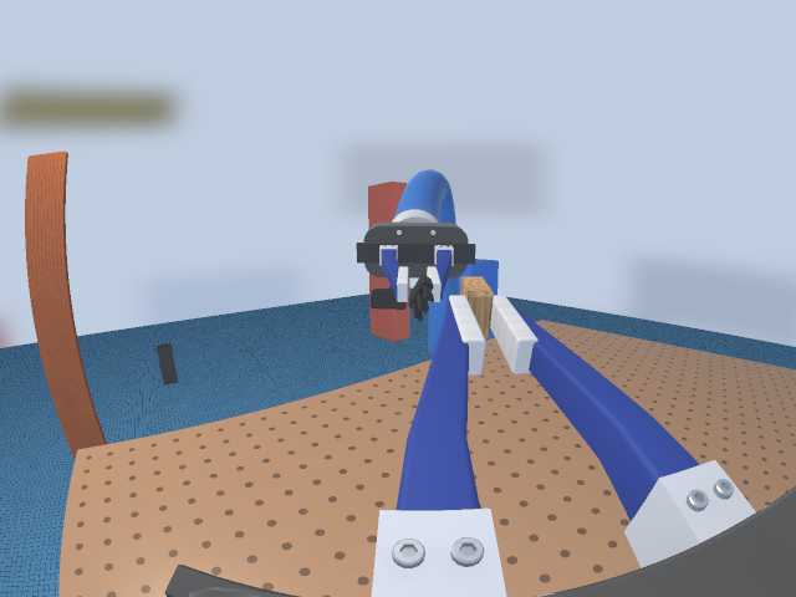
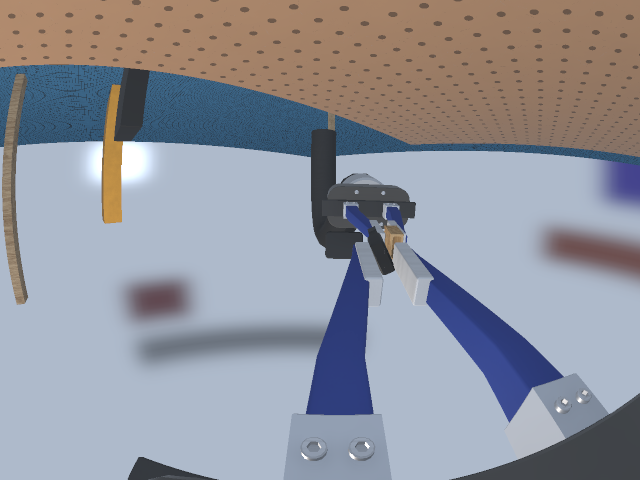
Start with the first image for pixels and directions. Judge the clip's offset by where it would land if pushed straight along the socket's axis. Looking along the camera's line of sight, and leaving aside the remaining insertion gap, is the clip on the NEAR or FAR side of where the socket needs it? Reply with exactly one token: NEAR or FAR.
FAR

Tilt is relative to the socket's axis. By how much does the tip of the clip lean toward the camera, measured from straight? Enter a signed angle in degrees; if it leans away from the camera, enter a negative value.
-1.6°

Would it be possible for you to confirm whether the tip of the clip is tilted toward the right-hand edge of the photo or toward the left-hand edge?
It is tilted toward the right-hand edge.

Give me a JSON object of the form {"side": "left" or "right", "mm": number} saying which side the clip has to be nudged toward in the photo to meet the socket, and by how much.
{"side": "right", "mm": 25.1}

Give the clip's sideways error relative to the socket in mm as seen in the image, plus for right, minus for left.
-25.1 mm

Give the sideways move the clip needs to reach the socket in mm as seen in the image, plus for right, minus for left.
+25.1 mm
